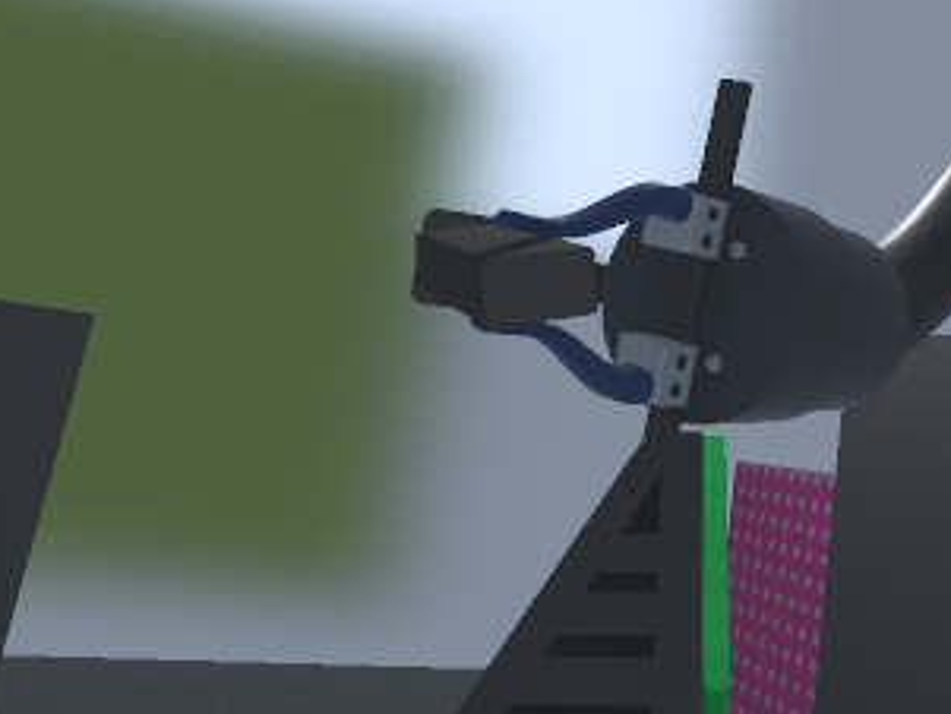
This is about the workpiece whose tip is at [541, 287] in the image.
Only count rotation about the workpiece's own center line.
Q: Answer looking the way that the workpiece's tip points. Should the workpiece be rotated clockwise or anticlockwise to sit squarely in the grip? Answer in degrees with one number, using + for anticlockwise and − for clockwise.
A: 18

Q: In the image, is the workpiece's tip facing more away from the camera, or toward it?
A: toward

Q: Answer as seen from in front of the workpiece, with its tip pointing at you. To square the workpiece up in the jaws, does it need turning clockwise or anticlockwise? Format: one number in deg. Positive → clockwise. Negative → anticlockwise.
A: 18

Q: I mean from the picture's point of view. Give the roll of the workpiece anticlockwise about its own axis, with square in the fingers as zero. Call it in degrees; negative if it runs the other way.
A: 18

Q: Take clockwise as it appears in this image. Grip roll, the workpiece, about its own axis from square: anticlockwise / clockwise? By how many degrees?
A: 18° anticlockwise
